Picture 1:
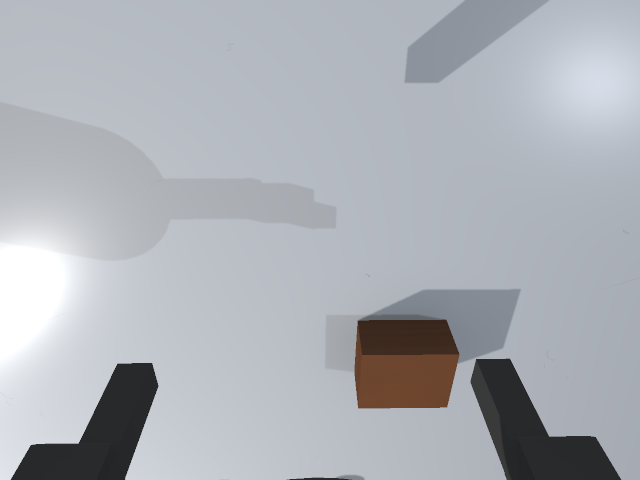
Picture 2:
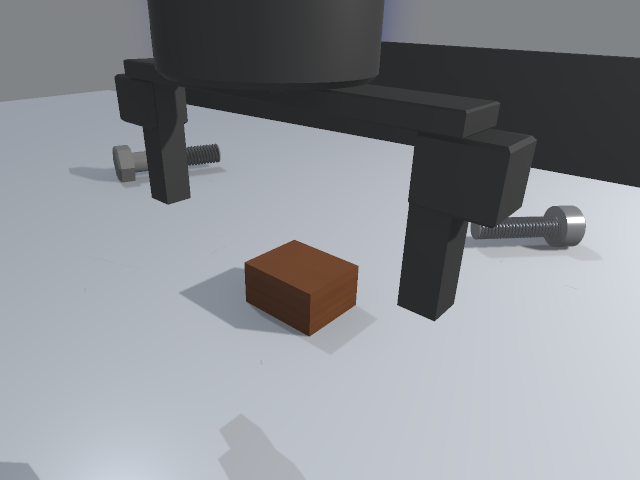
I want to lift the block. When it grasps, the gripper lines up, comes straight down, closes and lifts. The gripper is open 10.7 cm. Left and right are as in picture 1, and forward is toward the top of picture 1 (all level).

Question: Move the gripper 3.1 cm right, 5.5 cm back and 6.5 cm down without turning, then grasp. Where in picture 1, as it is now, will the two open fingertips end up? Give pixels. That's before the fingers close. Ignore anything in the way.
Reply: (271, 349) and (474, 347)

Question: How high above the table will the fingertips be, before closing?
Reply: 1.5 cm

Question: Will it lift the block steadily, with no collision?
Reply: Yes
